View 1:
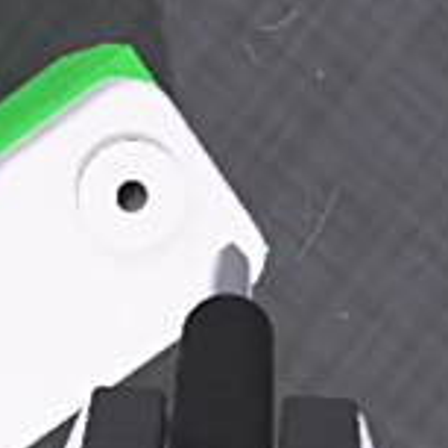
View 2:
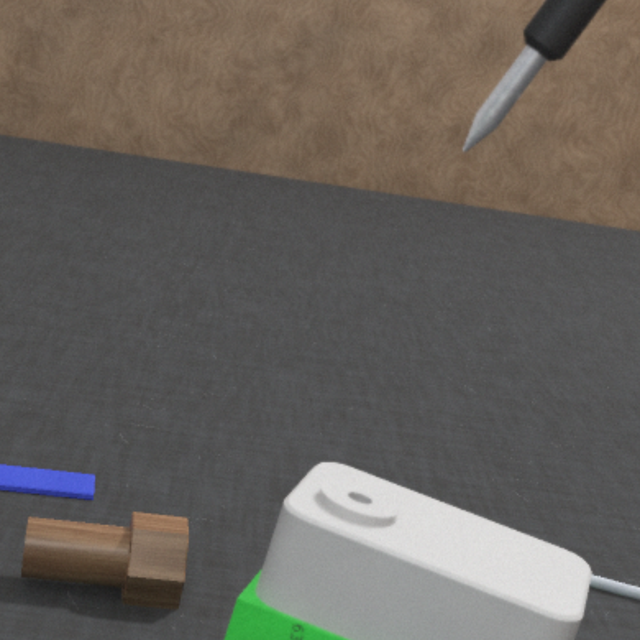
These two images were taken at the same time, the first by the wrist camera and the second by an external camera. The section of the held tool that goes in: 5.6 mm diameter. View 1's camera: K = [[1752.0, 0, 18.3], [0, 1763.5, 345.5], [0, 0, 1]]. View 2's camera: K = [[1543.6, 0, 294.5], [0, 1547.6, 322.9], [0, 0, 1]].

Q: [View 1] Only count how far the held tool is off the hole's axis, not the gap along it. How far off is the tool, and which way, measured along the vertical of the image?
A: 2.2 mm toward the top
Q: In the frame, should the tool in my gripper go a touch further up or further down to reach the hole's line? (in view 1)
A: down
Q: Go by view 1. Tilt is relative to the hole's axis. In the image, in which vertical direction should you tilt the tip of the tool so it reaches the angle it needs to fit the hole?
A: Down
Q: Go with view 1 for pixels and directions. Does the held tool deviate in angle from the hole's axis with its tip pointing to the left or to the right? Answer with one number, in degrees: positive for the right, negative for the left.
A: +11.3
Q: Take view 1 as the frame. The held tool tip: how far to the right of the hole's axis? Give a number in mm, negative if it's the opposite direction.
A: +1.6
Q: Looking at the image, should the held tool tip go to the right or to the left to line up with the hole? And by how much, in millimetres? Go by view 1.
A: Left, 1.6 mm
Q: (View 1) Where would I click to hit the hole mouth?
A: (131, 196)
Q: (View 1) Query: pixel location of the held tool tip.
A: (231, 244)
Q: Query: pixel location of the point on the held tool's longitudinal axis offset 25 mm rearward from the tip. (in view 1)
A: (227, 322)
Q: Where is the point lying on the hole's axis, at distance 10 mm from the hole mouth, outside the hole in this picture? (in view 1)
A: (139, 202)
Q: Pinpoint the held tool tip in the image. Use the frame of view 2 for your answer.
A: (463, 151)
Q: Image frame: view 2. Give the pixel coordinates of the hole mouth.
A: (360, 498)
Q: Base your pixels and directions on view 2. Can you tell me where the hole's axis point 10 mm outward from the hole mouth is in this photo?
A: (372, 459)
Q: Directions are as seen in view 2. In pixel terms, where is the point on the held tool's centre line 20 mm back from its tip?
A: (518, 77)
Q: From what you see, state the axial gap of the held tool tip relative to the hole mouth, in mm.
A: 85.2 mm
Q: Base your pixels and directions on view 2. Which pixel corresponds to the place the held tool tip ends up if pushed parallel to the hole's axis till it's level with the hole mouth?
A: (349, 495)
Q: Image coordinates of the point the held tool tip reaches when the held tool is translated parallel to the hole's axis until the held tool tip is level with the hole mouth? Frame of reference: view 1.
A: (141, 183)
